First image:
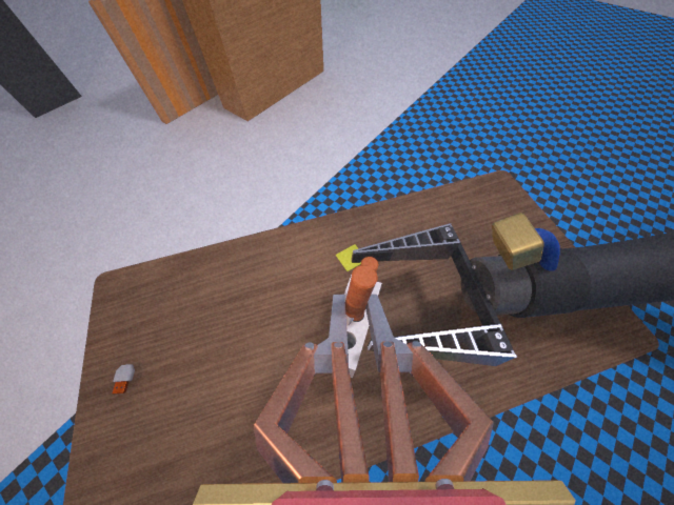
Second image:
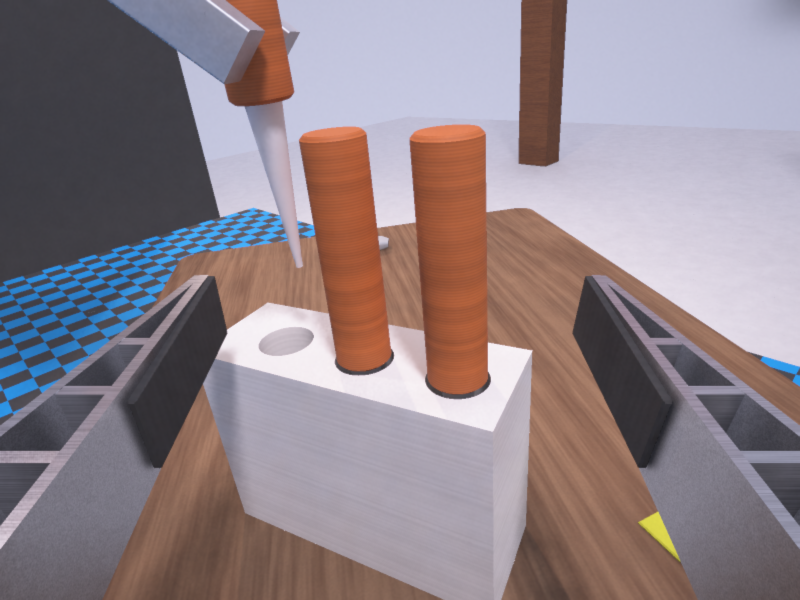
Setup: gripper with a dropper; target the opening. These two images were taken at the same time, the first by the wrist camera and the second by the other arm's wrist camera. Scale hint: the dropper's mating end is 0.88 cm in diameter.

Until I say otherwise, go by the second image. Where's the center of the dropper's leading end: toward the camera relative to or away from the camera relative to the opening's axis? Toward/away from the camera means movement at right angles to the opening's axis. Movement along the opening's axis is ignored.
toward
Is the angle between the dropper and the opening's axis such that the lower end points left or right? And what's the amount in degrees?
1° right
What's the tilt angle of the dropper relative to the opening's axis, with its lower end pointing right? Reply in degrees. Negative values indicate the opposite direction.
1
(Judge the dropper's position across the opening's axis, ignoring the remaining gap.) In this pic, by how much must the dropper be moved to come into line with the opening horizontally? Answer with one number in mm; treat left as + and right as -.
+7.9 mm
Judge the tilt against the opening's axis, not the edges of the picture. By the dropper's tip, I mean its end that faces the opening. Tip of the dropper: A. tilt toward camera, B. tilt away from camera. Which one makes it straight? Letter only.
A
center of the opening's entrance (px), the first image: (347, 340)
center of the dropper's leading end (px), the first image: (348, 324)
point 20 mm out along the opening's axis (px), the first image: (348, 335)
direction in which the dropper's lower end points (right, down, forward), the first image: [-0.05, 0.50, 0.86]
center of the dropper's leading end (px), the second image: (299, 266)
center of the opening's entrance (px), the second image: (286, 340)
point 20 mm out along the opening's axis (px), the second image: (272, 280)
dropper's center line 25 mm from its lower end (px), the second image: (279, 176)
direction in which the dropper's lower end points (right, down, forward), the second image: [0.10, 0.86, 0.51]
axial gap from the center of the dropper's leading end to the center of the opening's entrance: 24.1 mm
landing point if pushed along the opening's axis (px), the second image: (314, 340)
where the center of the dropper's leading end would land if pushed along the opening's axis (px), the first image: (347, 331)
